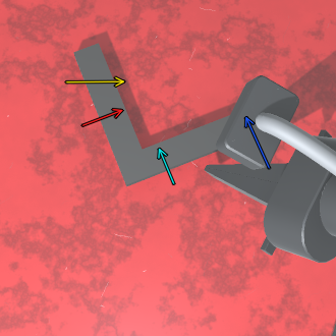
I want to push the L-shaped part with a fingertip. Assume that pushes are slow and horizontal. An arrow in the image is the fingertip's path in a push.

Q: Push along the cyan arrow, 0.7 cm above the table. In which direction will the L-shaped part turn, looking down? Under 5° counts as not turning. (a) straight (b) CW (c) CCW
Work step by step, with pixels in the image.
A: The push goes from (173, 183) to (159, 149).
In the image, it goes mostly up.
The center of mass is at (149, 126).
The push's line passes through the center of mass.
Pushing up, through the center of mass, slides it with almost no turn.
Answer: a
